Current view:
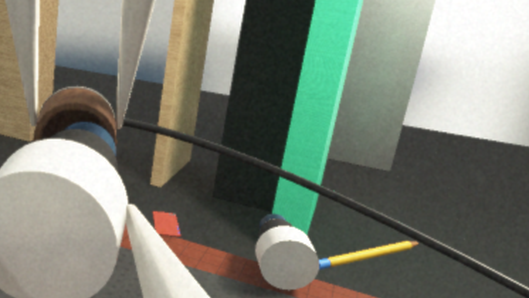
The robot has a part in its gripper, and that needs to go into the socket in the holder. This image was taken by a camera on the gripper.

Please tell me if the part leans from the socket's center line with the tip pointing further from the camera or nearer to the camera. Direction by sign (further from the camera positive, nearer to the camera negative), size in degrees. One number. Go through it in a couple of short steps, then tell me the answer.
Tip at [86, 149]
50 mm back along its center line: [59, 203]
If it were straight, that would be at [83, 210]
The difference has a component of 3.6 px nearer to the camera
At about 2.61 px/mm, that's 3.6 / 2.61 = 1.4 mm
Its back end leans asin(1.4 / 50) = 2° that way, so its tip points further from the camera
Answer: 2
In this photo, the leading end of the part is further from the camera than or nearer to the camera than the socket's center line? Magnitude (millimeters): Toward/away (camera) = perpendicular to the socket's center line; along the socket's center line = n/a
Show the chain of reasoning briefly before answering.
Tip at [86, 149], socket at [74, 142]
Gap along the axis ≈ 5.6 mm
Pushed straight in, it lands at [86, 144]
Its miss has a component of 1.3 px further from the camera
Scale that way ≈ 2.15 px/mm
Offset = 1.3 / 2.15 = 0.6 mm
Answer: 0.6 mm further
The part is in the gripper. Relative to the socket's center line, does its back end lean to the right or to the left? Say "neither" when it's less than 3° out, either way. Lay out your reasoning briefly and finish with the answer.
Tip at [86, 149]
50 mm back along its center line: [59, 203]
If it were straight, that would be at [83, 210]
The difference has a component of 24.6 px to the left
At about 2.99 px/mm, that's 24.6 / 2.99 = 8.2 mm
Its back end leans asin(8.2 / 50) = 9° that way, so its tip points to the right
Answer: Left
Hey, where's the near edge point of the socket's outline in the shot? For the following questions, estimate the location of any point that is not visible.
[76, 110]
